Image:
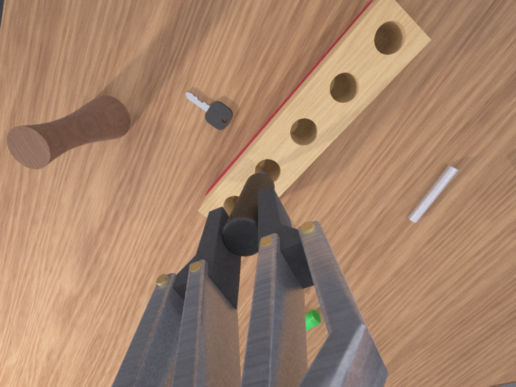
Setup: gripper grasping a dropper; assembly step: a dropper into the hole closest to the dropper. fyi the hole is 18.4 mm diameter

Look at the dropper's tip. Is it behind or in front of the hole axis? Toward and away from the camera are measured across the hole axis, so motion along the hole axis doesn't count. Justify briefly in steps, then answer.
Tip at [264, 173], hole at [267, 171]
Gap along the axis ≈ 0.2 mm
Pushed straight in, it lands at [264, 173]
Its miss has a component of 2.0 px away from the viewer
Scale that way ≈ 1.33 px/mm
Offset = 2.0 / 1.33 = 1.5 mm
So: behind
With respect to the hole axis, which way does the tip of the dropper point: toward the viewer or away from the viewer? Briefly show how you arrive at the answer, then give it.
If it were straight, the dropper would be seen about 18° from end-on
It's seen about 16° from end-on
Its back end leans 18 - 16 = 2° toward the viewer, so its tip points away from the viewer
So: away
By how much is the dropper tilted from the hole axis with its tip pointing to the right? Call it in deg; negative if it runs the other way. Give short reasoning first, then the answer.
Tip at [264, 173]
50 mm back along its center line: [256, 196]
If it were straight, that would be at [260, 200]
The difference has a component of 4.4 px to the left
At about 1.76 px/mm, that's 4.4 / 1.76 = 2.5 mm
Its back end leans asin(2.5 / 50) = 3° that way, so its tip points to the right
So: 3
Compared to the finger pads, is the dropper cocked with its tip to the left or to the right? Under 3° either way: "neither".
neither
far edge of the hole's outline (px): [266, 183]
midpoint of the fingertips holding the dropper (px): [249, 215]
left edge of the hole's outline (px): [255, 169]
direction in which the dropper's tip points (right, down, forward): [0.11, -0.33, 0.94]
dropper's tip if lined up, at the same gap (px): [267, 171]
